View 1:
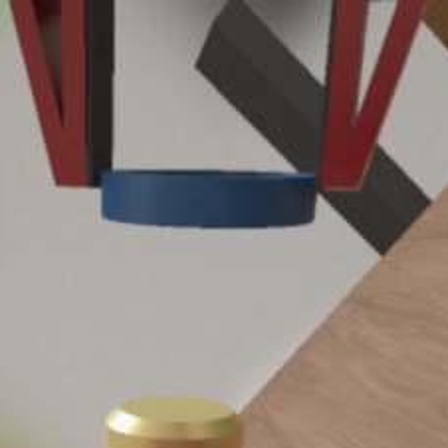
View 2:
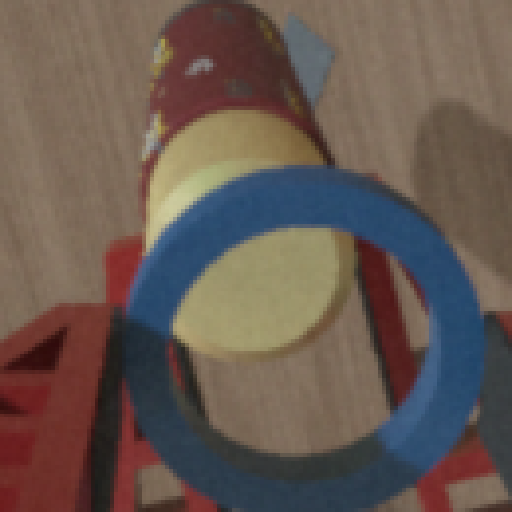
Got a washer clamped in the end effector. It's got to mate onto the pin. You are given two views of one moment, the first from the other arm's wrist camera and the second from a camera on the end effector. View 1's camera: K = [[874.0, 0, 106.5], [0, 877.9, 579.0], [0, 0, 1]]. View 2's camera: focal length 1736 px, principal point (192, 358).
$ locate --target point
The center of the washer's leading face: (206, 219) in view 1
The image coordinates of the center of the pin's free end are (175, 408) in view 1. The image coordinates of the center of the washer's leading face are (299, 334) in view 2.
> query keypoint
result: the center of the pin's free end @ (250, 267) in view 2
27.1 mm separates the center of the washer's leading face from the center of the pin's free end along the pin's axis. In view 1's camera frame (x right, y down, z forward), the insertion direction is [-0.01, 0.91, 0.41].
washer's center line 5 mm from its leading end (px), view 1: (209, 180)
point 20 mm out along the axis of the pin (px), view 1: (181, 271)
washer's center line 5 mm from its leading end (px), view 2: (303, 354)
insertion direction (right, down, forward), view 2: [-0.01, -0.31, 0.95]
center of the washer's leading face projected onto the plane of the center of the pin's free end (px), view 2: (281, 256)
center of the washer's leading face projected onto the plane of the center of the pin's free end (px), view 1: (196, 408)
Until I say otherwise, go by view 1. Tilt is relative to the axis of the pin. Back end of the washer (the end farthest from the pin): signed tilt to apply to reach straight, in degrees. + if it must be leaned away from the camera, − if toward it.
3°
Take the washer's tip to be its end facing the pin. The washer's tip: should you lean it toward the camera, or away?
toward
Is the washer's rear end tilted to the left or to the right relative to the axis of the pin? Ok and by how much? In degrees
0°
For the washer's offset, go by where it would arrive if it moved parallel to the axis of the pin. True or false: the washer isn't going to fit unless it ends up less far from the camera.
True
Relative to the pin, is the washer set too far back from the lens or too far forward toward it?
Too far back from the lens, 0.7 mm.
